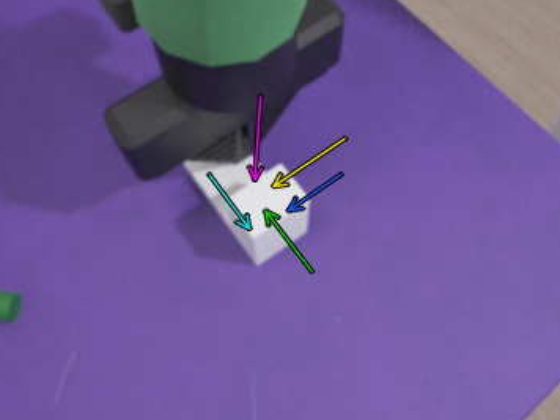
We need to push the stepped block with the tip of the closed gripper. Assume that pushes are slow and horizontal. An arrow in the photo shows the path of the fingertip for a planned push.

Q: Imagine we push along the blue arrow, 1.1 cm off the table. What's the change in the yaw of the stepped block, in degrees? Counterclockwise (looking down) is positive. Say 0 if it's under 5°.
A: -29
